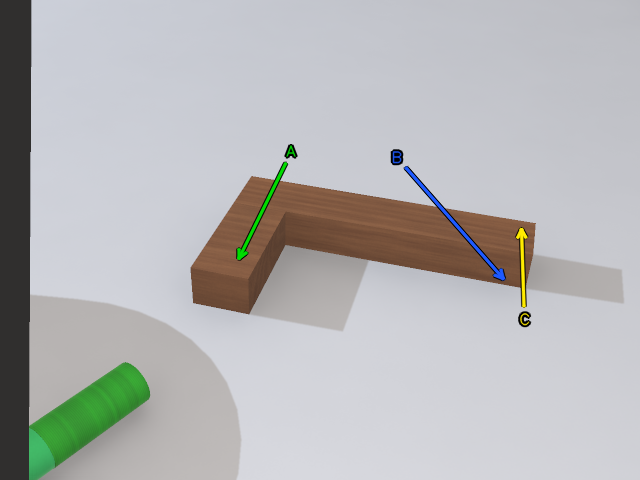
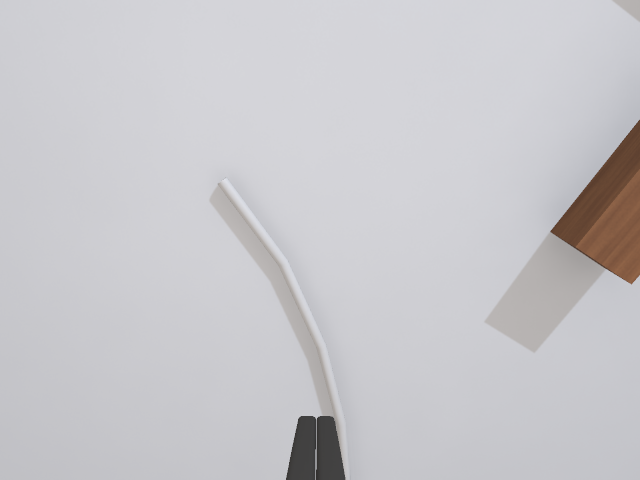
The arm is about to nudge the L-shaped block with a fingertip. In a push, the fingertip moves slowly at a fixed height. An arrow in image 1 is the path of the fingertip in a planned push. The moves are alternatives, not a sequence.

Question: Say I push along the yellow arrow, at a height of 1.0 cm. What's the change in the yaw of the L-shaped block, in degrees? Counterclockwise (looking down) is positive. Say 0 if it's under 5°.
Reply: 19

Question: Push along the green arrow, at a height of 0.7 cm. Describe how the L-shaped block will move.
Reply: It slides, and turns counterclockwise by about 35° (seen from above).
